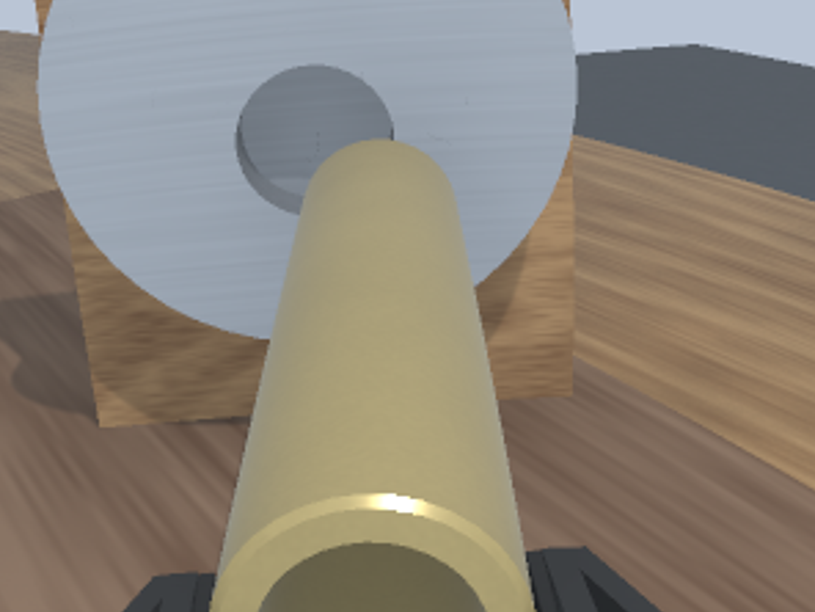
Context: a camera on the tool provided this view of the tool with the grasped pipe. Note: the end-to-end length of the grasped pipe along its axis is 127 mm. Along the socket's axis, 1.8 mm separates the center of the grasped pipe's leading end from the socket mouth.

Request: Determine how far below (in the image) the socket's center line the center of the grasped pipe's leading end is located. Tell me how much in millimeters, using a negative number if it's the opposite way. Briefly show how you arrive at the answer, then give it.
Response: Leading end at [379, 213], socket at [314, 141]
Gap along the axis ≈ 1.8 mm
Pushed straight in, it lands at [379, 210]
Its miss has a component of 69.4 px down in the image
Scale that way ≈ 5.84 px/mm
Offset = 69.4 / 5.84 = 11.9 mm
Answer: 11.9
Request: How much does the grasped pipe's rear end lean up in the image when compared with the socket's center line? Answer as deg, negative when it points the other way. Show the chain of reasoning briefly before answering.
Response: Leading end at [379, 213]
50 mm back along its center line: [378, 311]
If it were straight, that would be at [392, 311]
The difference has a component of 0.6 px down in the image
At about 7.3 px/mm, that's 0.6 / 7.3 = 0.1 mm
Its rear end leans asin(0.1 / 50) = 0° that way
Answer: 0
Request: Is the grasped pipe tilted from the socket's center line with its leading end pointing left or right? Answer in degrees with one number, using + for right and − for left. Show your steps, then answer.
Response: Leading end at [379, 213]
50 mm back along its center line: [378, 311]
If it were straight, that would be at [392, 311]
The difference has a component of 14.2 px left
At about 7.8 px/mm, that's 14.2 / 7.8 = 1.8 mm
Its rear end leans asin(1.8 / 50) = 2° that way, so its leading end points right
Answer: 2
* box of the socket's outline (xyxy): [235, 65, 394, 216]
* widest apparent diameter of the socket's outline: 159 px
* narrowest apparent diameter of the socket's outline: 150 px
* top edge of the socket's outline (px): [314, 65]
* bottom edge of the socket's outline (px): [315, 216]
